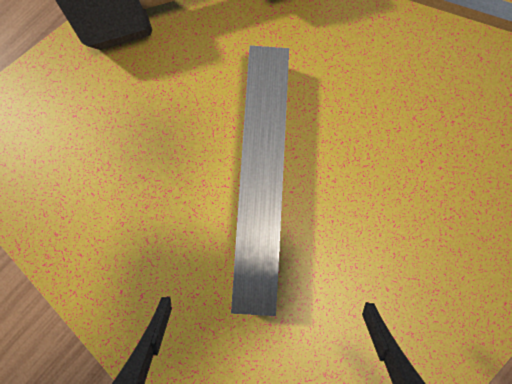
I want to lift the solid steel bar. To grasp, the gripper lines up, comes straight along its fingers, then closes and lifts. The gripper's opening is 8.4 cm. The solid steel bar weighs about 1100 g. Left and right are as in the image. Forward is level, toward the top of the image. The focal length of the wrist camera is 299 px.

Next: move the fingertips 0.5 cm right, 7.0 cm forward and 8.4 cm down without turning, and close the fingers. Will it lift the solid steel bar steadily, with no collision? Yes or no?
Yes

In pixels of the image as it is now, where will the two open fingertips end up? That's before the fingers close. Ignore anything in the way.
(209, 178) and (321, 182)
